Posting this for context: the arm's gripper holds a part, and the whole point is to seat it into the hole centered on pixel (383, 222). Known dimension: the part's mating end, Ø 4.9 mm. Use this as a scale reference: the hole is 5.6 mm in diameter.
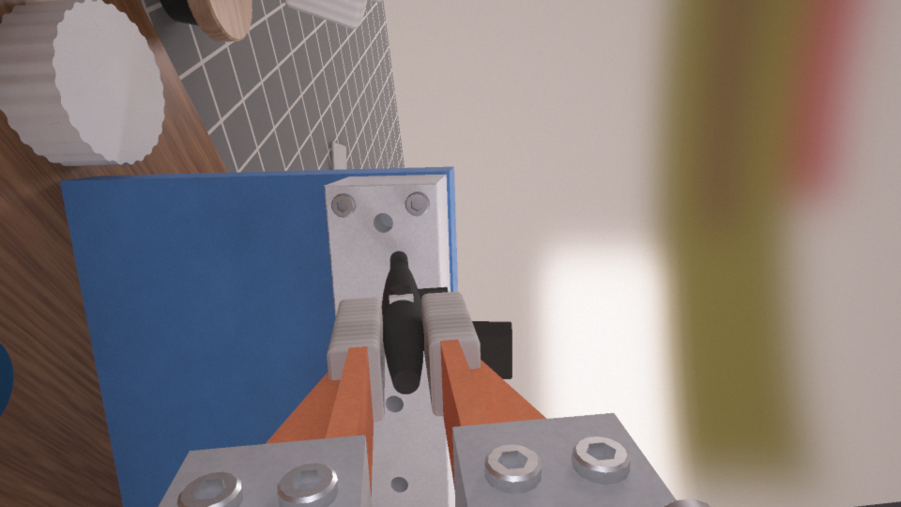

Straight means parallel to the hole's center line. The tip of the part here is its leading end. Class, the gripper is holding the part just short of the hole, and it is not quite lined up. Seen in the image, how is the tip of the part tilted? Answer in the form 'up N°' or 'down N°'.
up 2°

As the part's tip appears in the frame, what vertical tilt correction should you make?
Tip tilted down

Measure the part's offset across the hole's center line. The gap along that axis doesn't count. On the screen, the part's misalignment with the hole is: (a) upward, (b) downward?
(b) downward

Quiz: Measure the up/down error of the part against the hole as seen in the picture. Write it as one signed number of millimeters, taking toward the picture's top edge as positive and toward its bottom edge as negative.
-10 mm

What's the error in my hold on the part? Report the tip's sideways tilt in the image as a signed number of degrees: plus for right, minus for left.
-11°

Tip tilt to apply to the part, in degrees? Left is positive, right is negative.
-11°

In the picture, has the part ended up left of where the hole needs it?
No

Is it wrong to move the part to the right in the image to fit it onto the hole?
Yes

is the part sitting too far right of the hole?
yes
